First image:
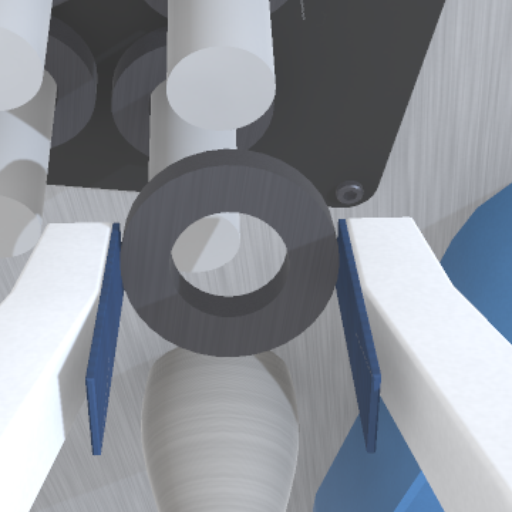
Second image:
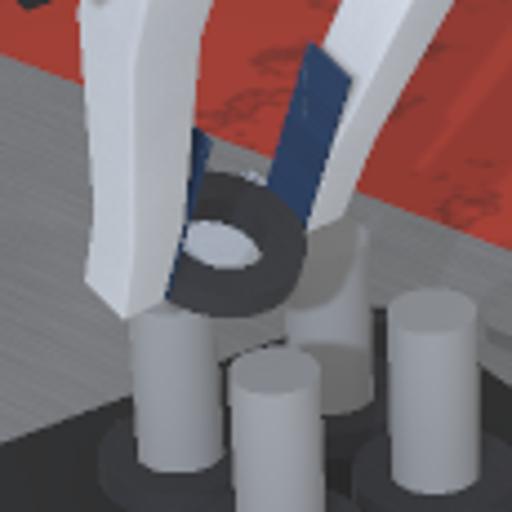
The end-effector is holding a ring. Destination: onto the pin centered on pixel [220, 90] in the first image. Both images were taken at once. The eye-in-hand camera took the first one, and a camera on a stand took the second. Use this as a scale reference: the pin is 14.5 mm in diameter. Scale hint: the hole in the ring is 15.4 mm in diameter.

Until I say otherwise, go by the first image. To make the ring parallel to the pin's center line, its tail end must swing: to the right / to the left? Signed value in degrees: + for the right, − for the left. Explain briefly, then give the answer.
Leading end at (228,246)
10 mm back along its center line: (229,284)
If it were straight, that would be at (230,305)
The difference has a component of 0.4 px to the left
At about 7.97 px/mm, that's 0.4 / 7.97 = 0.1 mm
Its tail end leans asin(0.1 / 10) = 1° that way, so its leading end points to the right
Answer: 1

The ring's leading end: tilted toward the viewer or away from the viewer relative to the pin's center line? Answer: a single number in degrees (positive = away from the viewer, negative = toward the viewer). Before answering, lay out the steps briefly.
Leading end at (228,246)
10 mm back along its center line: (229,284)
If it were straight, that would be at (230,305)
The difference has a component of 17.6 px toward the viewer
At about 4.97 px/mm, that's 17.6 / 4.97 = 3.5 mm
Its tail end leans asin(3.5 / 10) = 20° that way, so its leading end points away from the viewer
Answer: 20

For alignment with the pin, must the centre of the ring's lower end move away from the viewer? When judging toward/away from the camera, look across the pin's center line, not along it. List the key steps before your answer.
The first image: leading end at (228,246), pin at (220,90)
The second image: leading end at (214,255), pin at (274,370)
Let g be the gap along the axis, d the offset away from the first image's camera, and s the offset to the right in the first image
s ≈ 0.4 mm
In the first image it looks 20.4 mm out along the axis: 0.65 g + 0.76 d = 20.4
In the second image it looks -8.7 mm across the axis (right is positive): -0.66 d - 0.75 s = -8.7
Solving: g = 16.5 mm, d = 12.7 mm
Answer: no
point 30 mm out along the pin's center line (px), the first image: (226,262)
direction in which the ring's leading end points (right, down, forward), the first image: [0.02, -0.51, 0.86]
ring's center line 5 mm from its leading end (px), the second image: (220,234)
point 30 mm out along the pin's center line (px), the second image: (266,208)
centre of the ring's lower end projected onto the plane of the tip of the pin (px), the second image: (219,343)
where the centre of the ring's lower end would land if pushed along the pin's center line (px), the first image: (225,158)

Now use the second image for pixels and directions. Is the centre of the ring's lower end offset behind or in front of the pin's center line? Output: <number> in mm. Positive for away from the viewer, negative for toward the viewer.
9.2

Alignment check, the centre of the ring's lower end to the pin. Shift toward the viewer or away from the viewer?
toward
